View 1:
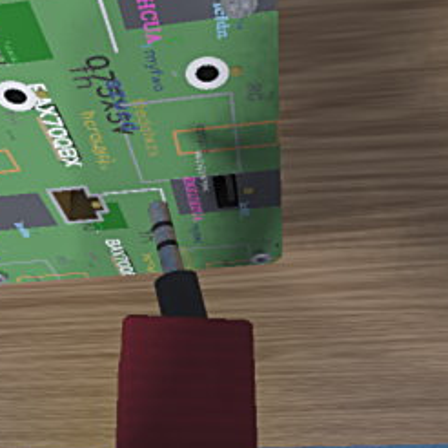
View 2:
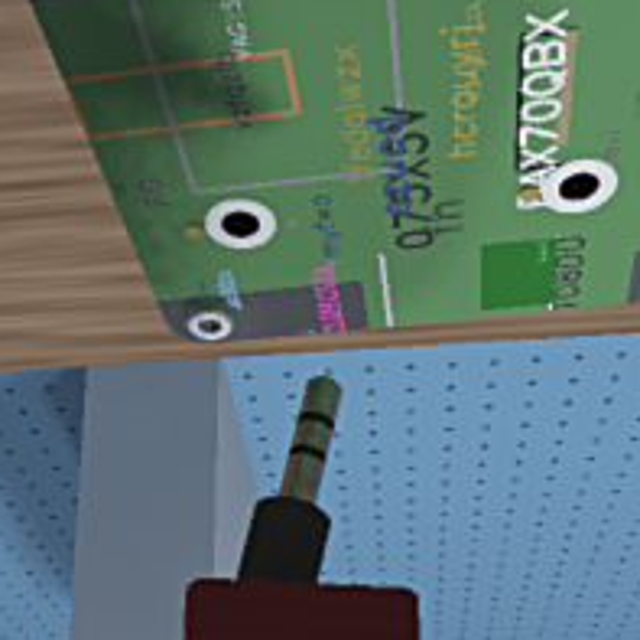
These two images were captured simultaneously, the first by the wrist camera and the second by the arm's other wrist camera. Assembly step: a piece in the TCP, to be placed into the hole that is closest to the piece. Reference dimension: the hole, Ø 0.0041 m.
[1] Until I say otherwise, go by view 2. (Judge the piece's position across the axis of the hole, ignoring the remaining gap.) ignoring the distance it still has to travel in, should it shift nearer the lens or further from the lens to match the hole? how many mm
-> further from the lens, 5.1 mm
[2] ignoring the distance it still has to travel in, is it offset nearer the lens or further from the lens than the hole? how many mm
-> nearer the lens, 5.1 mm
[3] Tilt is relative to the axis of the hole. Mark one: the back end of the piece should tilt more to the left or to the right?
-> right
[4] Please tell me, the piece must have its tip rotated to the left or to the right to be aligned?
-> To the left.
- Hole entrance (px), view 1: [207, 73]
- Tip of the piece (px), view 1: [157, 204]
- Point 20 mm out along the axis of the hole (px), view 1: [209, 174]
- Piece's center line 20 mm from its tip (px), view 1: [184, 314]
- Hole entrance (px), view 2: [240, 224]
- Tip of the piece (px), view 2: [325, 383]
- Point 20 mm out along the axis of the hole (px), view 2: [237, 393]
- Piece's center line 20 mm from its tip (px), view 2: [277, 576]
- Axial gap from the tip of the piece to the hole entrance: 22.1 mm
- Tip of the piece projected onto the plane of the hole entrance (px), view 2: [323, 188]
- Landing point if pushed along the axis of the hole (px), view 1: [158, 95]
